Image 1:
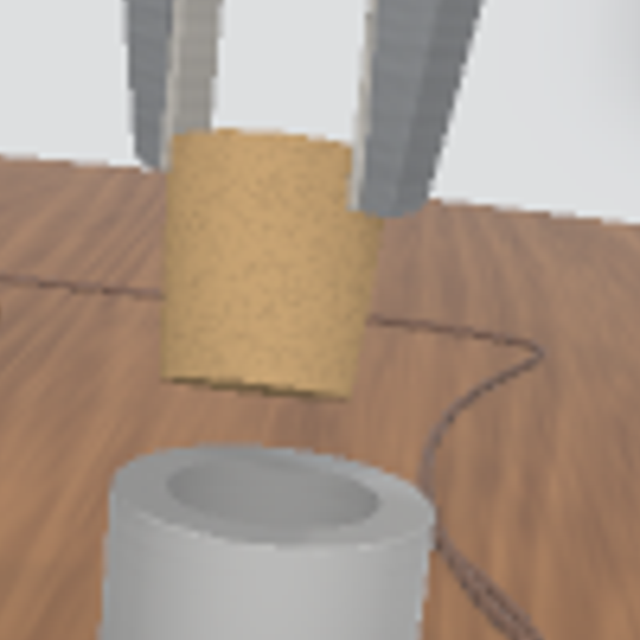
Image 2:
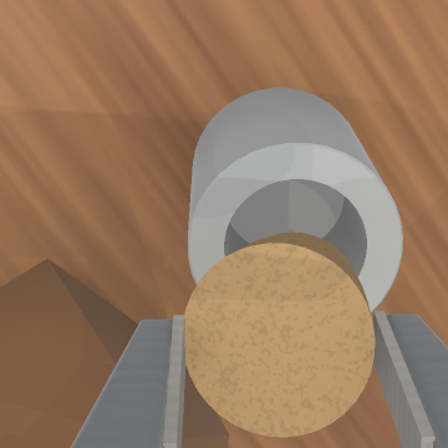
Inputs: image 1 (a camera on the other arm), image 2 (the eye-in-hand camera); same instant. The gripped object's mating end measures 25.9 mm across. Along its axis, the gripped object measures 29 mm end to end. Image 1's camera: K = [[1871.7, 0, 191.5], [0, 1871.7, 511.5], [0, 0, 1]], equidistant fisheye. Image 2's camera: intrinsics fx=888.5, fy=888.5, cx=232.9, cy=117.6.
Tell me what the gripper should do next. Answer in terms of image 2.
Tilt the gripped object's rear end 7 deg right and 17 deg farther from the camera, pivoting on its leading end. Move the gripped object 2.2 mm right and 3.6 mm closer to the camera. Then guide it straight in.
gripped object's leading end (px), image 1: (255, 389)
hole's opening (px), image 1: (273, 492)
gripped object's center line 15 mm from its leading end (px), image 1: (268, 267)
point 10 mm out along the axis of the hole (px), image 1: (281, 415)
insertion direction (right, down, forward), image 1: [-0.08, 0.94, 0.32]
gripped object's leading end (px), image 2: (294, 299)
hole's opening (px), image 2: (295, 247)
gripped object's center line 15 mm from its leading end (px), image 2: (286, 318)
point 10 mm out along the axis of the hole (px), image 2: (300, 269)
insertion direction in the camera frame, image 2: [-0.02, -0.25, 0.97]
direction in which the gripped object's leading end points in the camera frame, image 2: [0.15, 0.00, 0.99]
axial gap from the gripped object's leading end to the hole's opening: 13.6 mm
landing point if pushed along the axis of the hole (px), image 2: (287, 266)
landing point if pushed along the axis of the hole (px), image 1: (244, 495)
